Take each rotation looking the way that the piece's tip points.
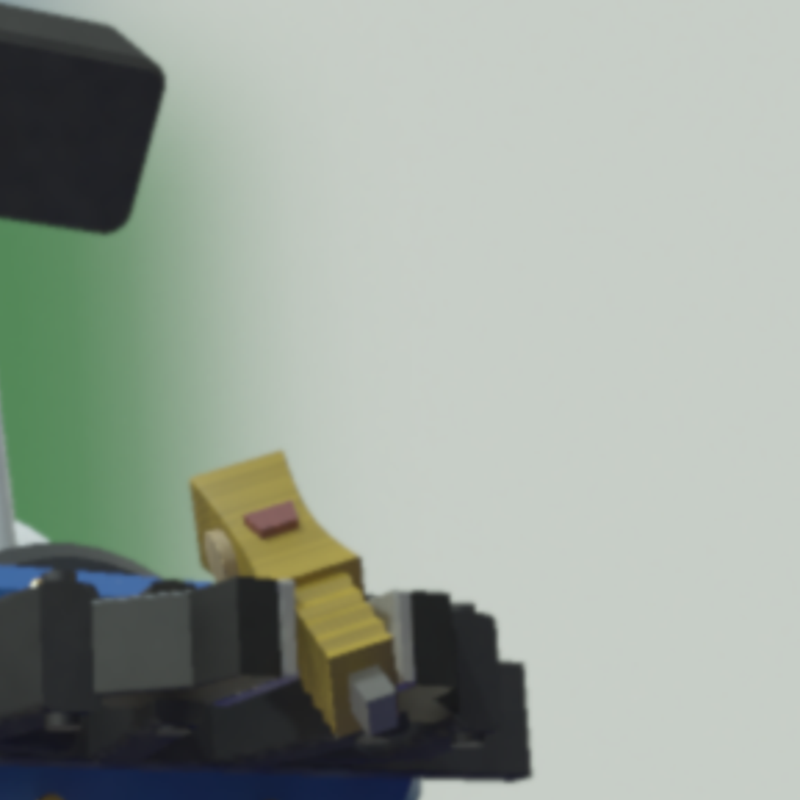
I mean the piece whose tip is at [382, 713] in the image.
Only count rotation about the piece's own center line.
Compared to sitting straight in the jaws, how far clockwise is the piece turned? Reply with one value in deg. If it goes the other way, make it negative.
25.2
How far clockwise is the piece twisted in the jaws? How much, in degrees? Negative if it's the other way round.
25.2
